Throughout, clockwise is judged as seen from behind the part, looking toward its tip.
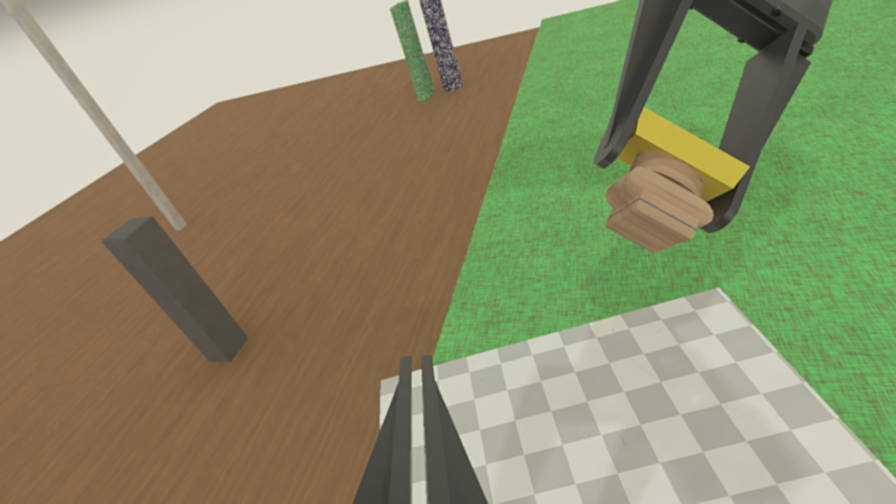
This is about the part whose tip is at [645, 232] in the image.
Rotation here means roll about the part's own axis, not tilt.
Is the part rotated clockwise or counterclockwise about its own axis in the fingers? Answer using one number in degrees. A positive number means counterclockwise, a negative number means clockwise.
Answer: -3
